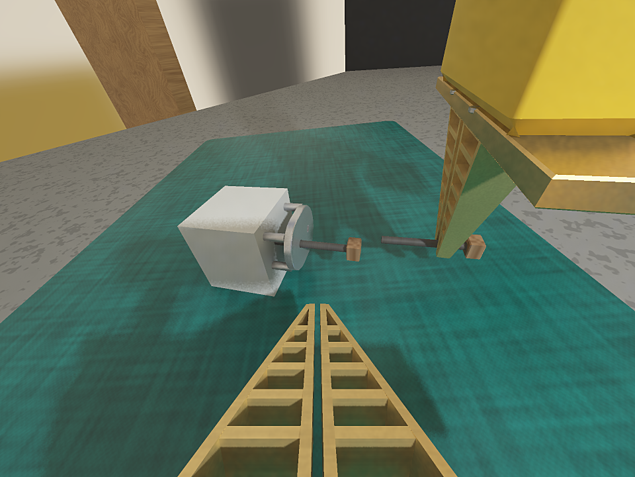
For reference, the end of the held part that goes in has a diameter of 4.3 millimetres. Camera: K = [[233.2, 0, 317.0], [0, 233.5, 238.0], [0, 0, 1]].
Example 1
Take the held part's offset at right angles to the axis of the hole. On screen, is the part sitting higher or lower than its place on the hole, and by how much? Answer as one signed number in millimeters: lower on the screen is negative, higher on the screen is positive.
-2.7 mm

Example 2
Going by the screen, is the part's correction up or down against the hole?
The correction is up on the screen.
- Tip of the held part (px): [381, 239]
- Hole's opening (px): [307, 228]
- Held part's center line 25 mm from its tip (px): [428, 243]
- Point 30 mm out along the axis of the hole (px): [355, 232]
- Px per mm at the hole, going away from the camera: 0.5
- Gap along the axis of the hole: 44.9 mm
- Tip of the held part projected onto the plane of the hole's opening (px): [306, 232]
